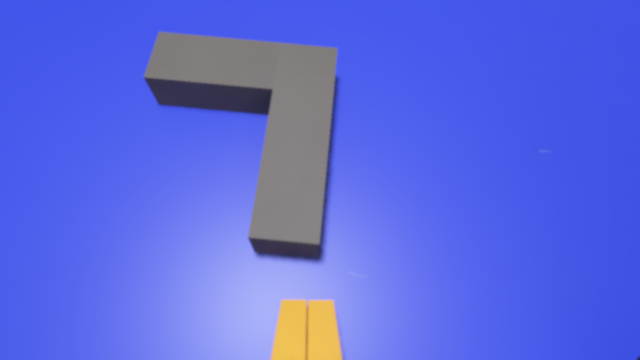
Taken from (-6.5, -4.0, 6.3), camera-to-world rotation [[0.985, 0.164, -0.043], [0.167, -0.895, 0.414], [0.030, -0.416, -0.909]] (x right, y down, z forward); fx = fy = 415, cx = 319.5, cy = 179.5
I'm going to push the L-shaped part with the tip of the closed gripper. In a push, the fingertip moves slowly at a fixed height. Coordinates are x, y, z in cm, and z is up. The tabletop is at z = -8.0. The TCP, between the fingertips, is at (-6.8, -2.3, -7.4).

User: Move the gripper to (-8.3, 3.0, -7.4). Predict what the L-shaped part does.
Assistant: It slides, and turns counterclockwise by about 5° (seen from above).
